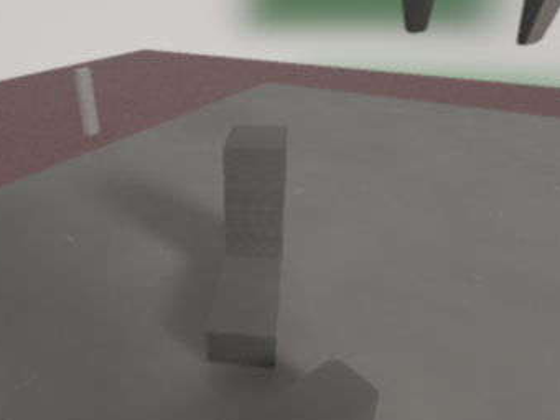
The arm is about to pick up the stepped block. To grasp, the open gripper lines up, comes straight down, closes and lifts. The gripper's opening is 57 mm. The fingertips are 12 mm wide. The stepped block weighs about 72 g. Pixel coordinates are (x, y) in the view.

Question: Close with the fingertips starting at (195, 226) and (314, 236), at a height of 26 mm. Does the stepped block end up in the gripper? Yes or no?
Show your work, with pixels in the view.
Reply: Way in: clear.
The fingers overlap it by 44 mm from their tips.
Width at the pads: 27 mm
Once gripped, the pads press on it head-on.
Weight: about 72 g
Center of mass: (254, 231), 1 mm horizontally from the middle of where it's gripped
The pads can hold that.
Answer: Yes
